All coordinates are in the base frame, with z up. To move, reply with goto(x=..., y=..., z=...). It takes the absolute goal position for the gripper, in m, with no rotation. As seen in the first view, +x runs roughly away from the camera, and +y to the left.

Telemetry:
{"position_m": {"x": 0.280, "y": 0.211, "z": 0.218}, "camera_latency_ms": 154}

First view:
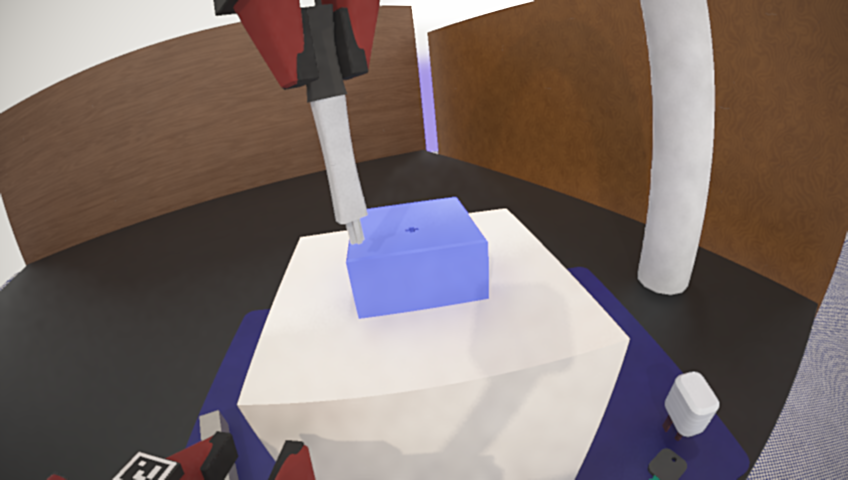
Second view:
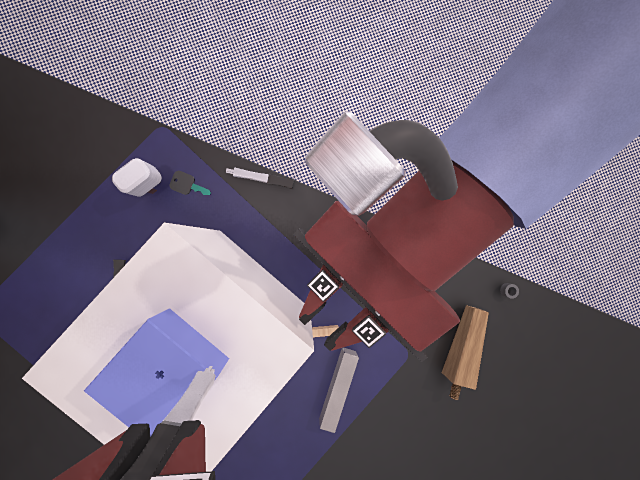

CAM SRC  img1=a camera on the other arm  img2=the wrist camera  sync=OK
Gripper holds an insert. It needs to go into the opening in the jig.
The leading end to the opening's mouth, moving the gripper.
goto(x=0.306, y=0.190, z=0.208)
